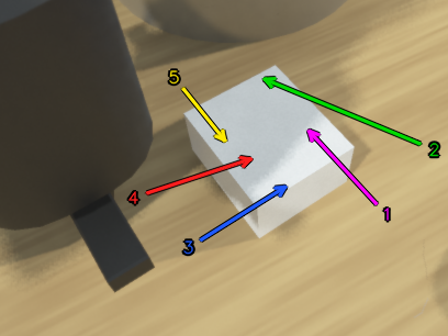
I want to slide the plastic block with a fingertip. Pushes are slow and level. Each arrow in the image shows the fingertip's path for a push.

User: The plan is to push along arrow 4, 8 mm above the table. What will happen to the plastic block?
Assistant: It slides along with almost no turn.
